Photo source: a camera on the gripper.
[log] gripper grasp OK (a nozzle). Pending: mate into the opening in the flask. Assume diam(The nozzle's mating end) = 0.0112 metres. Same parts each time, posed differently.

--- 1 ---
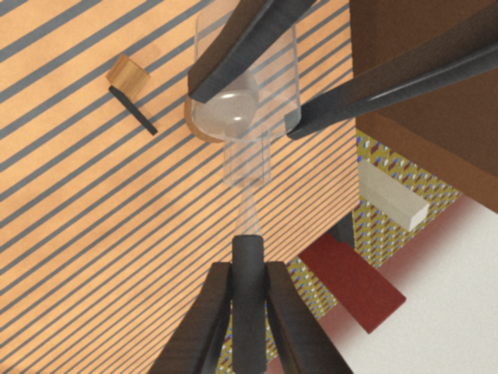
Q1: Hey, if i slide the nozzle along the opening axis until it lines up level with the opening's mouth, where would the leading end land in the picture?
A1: (247, 182)

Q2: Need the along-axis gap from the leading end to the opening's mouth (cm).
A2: 0.0 cm

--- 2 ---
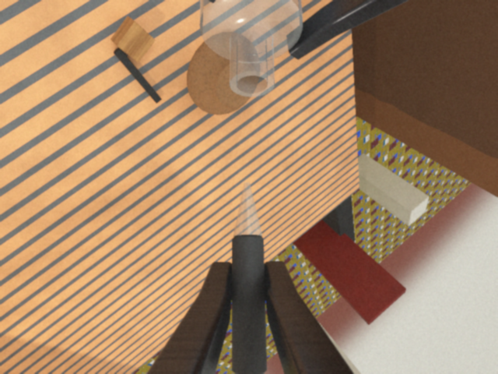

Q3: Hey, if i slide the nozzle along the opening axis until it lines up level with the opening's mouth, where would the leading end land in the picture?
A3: (245, 89)

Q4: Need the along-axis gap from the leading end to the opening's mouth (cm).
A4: 4.2 cm

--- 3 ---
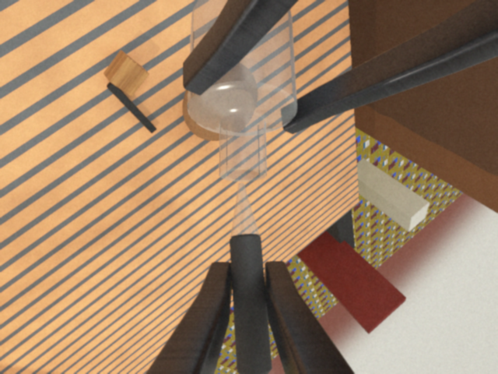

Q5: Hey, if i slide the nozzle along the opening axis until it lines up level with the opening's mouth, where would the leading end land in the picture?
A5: (241, 176)

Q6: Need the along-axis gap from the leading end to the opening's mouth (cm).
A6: 0.3 cm
